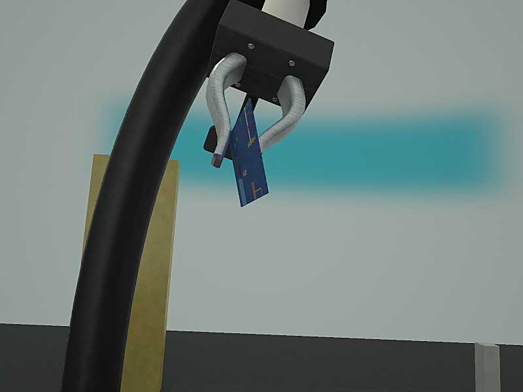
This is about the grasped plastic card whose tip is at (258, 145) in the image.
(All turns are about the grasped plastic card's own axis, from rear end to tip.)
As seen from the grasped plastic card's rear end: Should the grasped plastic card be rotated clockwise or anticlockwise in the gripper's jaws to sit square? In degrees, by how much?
anticlockwise, 29.9 degrees

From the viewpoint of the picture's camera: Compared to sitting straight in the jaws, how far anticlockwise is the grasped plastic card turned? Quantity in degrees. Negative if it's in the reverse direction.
29.9

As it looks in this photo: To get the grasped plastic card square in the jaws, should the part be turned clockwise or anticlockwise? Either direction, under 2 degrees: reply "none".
clockwise
